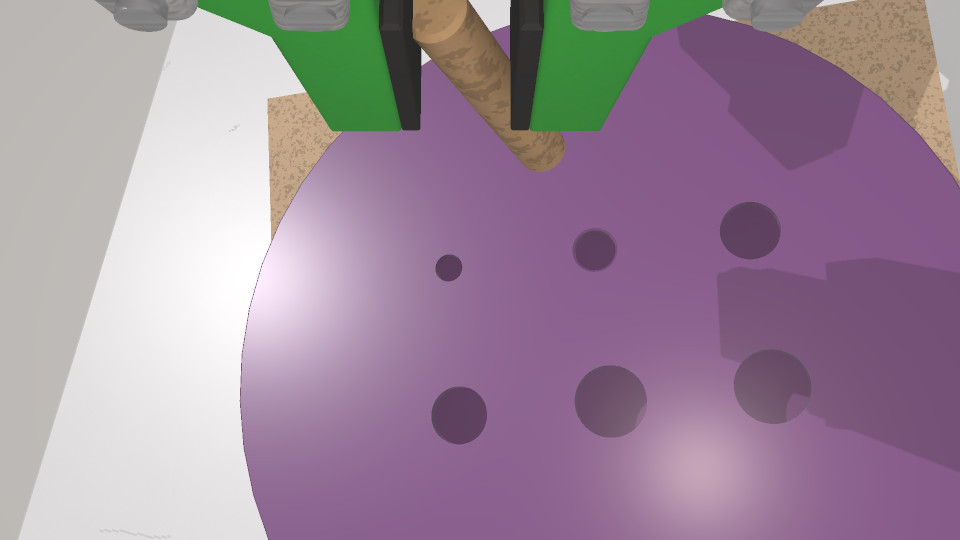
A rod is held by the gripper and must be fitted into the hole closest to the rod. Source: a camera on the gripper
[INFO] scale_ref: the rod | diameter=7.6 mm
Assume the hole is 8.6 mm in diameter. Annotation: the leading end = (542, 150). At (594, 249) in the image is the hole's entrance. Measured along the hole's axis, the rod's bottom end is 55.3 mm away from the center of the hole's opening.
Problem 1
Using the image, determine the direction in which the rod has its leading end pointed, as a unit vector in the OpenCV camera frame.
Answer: [0.33, 0.23, 0.92]

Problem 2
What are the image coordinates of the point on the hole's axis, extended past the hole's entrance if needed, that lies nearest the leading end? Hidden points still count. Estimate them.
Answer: (557, 171)

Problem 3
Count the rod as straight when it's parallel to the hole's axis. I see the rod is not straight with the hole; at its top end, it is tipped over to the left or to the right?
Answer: It is tipped to the left.

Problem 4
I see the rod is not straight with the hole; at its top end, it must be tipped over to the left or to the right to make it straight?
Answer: It must be tipped to the right.

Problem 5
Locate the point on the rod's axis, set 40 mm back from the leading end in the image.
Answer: (452, 34)

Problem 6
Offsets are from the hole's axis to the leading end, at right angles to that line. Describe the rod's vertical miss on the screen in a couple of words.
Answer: Too far up

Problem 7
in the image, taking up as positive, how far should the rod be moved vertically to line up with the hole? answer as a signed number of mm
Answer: -3.6 mm

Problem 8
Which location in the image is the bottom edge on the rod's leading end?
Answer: (542, 169)

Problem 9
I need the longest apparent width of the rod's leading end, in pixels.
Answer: 40 px

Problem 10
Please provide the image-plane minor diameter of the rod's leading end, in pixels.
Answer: 35 px

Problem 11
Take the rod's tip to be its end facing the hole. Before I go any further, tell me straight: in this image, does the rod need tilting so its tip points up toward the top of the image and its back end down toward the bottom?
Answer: Yes

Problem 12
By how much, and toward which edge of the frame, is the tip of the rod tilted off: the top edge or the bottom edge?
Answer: 2° toward the bottom edge
